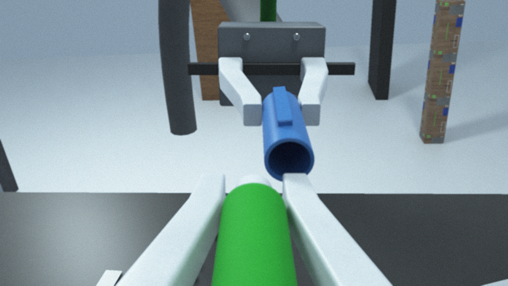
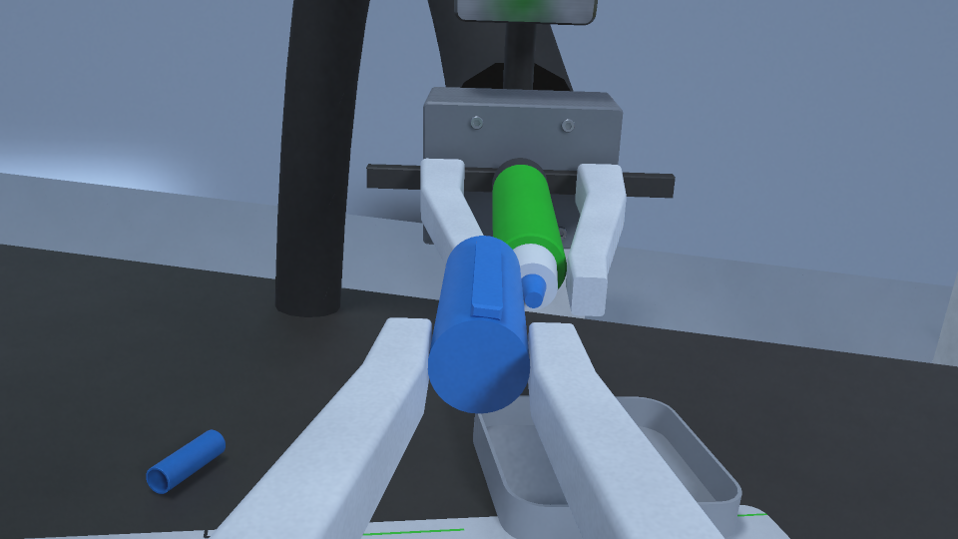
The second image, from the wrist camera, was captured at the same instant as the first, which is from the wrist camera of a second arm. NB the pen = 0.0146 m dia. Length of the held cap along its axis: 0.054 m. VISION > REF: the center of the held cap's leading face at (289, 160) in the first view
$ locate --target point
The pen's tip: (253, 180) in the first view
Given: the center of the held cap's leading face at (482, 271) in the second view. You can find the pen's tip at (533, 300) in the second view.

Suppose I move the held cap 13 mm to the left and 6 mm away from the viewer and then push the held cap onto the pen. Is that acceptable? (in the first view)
No. Swing the held cap's rear end 3 deg away from the viewer, pivoting on its leading end. Then make that move, and push it straight on.
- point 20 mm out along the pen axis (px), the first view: (253, 158)
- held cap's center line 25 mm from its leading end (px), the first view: (284, 133)
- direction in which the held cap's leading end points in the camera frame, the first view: [0.00, 0.42, -0.91]
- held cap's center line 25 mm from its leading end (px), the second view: (481, 308)
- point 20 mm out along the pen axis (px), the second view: (538, 336)
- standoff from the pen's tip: 1 mm
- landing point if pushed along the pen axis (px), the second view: (482, 270)
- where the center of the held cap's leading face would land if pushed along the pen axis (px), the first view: (289, 161)
